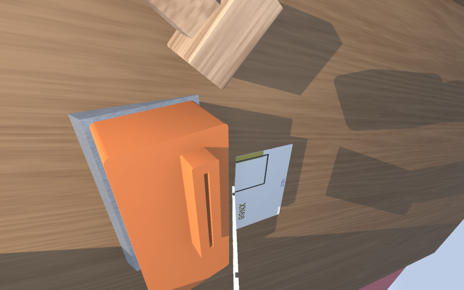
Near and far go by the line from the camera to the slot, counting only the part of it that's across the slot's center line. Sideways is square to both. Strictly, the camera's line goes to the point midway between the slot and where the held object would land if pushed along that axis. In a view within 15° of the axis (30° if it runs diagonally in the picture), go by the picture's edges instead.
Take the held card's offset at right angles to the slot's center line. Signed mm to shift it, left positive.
4.9 mm

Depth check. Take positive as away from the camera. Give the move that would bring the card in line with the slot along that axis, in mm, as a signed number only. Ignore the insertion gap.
+3.6

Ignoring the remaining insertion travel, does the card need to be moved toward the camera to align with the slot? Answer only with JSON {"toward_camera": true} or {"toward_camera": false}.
{"toward_camera": false}

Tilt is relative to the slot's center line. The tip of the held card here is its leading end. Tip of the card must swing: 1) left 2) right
1

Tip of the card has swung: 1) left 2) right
2

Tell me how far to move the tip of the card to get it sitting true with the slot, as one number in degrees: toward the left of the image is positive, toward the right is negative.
30°
